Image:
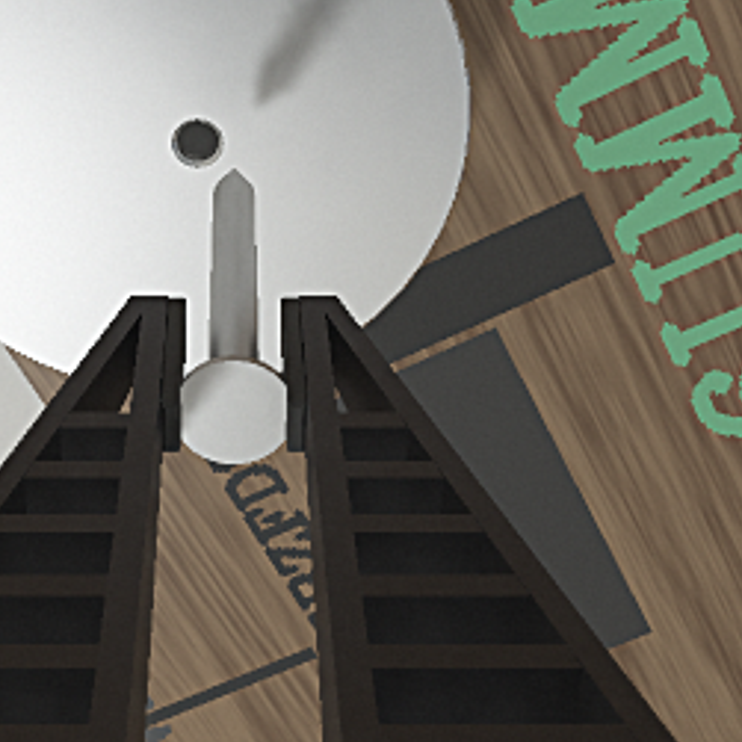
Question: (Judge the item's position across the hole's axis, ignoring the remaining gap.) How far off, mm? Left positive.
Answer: -4.5 mm
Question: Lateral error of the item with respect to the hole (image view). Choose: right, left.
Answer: Right
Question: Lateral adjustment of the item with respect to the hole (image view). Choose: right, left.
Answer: Left
